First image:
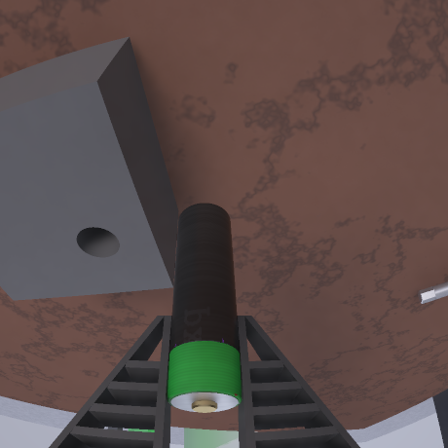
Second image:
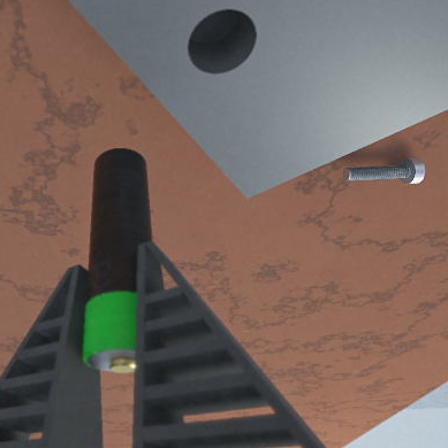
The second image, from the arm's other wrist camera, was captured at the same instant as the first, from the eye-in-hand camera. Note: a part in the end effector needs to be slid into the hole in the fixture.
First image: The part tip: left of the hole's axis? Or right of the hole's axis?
right
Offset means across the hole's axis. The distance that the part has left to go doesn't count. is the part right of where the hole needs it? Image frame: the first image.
yes
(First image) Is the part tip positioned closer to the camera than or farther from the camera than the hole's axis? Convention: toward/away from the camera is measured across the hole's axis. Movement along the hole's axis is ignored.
closer
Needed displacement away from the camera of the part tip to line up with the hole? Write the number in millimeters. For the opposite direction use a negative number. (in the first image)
22.9
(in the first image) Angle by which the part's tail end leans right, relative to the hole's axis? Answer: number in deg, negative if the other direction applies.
0
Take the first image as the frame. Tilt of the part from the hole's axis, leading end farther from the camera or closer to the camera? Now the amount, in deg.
1° farther
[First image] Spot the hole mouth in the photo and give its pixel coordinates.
(97, 243)
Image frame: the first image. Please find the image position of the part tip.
(204, 221)
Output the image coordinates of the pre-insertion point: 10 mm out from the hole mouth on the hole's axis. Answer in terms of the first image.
(91, 266)
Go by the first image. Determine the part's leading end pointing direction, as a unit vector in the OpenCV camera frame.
[0.00, -0.75, 0.66]
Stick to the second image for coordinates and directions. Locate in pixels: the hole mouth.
(221, 43)
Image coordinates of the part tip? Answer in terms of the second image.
(120, 166)
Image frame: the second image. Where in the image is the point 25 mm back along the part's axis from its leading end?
(121, 244)
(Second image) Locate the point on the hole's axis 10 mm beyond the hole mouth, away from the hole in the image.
(230, 67)
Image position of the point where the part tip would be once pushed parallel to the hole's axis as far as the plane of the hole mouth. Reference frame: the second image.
(120, 150)
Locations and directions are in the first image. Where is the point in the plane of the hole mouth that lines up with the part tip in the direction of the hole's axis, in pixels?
(204, 205)
